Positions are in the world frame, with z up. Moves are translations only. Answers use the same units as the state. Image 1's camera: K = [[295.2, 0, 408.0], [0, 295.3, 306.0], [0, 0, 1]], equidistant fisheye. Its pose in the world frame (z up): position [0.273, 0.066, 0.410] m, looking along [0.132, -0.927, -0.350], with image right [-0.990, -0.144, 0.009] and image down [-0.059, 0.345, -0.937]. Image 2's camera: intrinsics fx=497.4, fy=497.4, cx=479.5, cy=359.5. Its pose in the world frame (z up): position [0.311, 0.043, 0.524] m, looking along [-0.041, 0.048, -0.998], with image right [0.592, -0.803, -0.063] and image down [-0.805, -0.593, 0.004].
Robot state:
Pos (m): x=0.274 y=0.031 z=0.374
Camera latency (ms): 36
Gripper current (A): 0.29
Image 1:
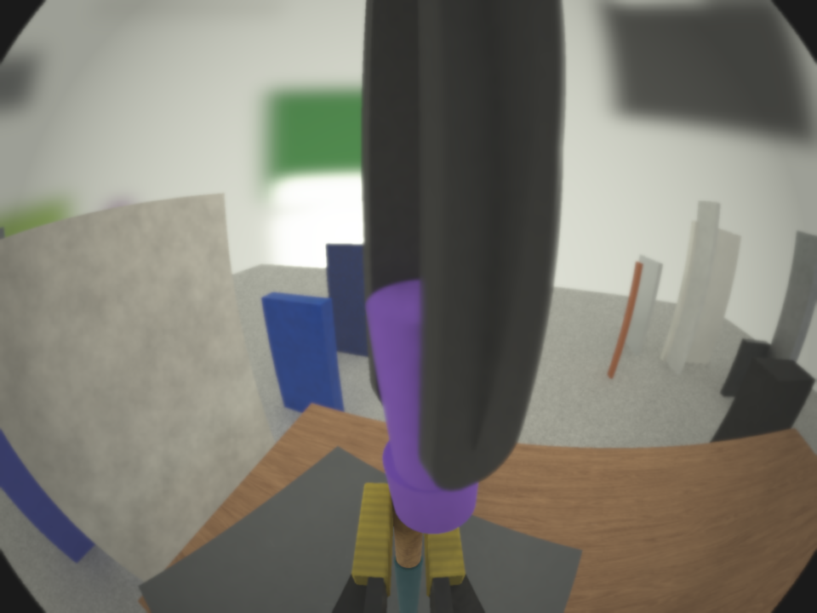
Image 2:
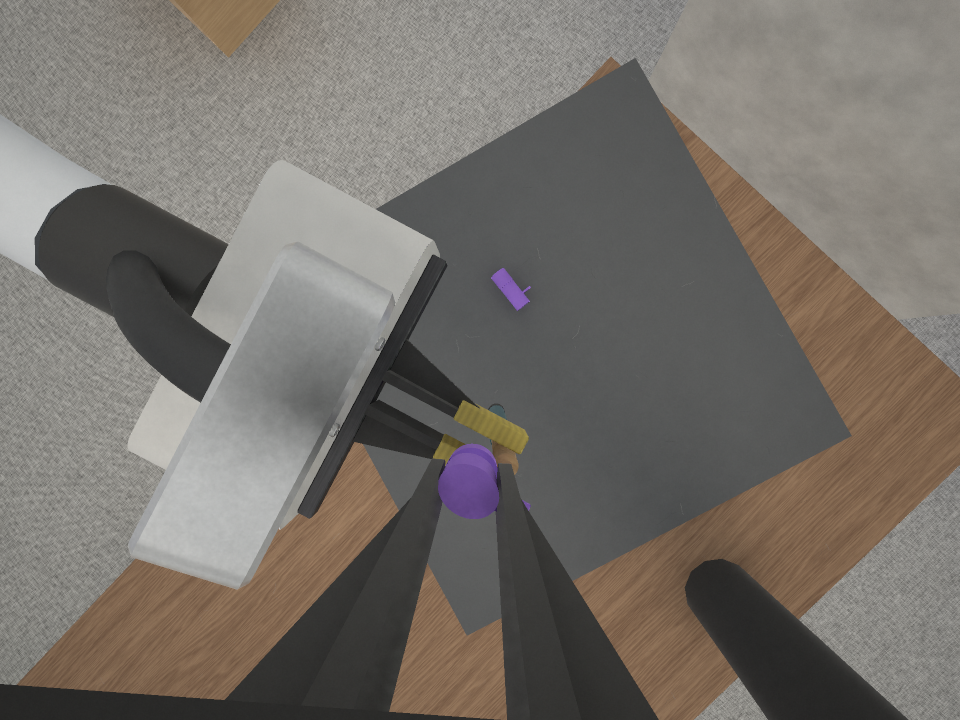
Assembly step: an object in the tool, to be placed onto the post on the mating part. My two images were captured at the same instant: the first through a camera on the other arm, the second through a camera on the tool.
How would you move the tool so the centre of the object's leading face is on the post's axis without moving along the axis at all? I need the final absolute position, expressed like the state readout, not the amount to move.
x=0.281 y=0.022 z=0.373
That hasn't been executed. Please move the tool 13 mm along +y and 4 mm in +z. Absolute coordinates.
x=0.274 y=0.044 z=0.378
